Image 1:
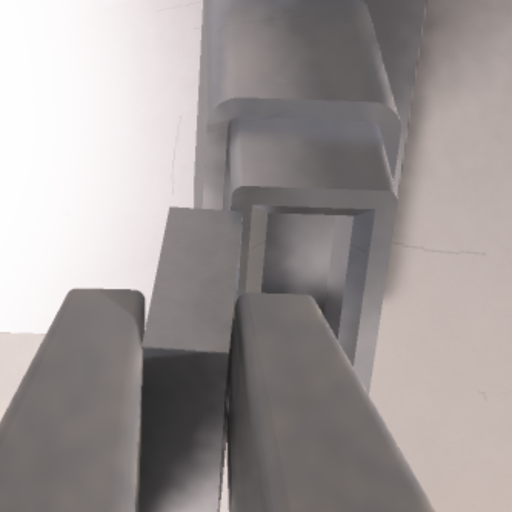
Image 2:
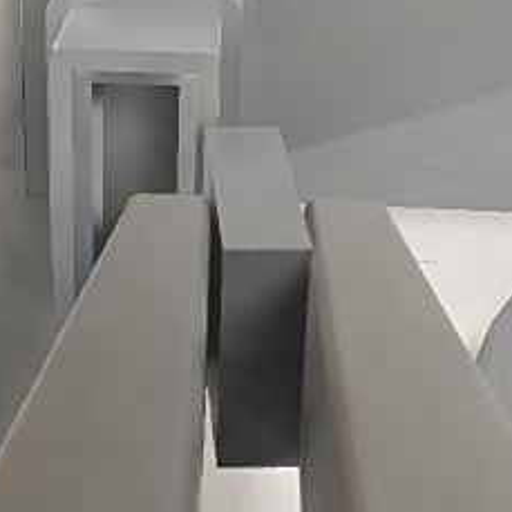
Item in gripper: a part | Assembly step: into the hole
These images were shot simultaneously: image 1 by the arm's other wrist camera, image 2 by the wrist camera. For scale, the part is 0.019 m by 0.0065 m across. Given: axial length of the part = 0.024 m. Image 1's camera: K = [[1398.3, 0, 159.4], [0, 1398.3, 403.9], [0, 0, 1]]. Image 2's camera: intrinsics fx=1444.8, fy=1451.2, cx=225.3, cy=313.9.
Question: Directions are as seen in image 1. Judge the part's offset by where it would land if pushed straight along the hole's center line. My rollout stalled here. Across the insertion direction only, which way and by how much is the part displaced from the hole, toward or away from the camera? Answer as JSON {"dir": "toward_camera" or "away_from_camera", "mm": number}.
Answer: {"dir": "toward_camera", "mm": 3}
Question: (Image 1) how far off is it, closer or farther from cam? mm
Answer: closer, 3 mm
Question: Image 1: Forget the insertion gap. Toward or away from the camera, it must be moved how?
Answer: Away from the camera
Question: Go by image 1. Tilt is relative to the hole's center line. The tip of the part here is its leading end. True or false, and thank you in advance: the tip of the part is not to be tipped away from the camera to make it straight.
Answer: True
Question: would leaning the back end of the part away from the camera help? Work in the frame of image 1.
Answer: yes
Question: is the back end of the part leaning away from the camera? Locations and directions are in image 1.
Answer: no
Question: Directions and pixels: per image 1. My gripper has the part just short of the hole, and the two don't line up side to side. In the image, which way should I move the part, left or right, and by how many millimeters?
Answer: Right, 9 mm
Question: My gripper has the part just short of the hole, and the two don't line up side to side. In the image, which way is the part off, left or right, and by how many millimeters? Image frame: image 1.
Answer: Left, 9 mm
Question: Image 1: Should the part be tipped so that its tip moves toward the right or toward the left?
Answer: Its tip should move toward the left.
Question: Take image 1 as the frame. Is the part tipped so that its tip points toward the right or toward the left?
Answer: Its tip points toward the right.
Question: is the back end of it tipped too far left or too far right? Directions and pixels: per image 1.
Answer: left
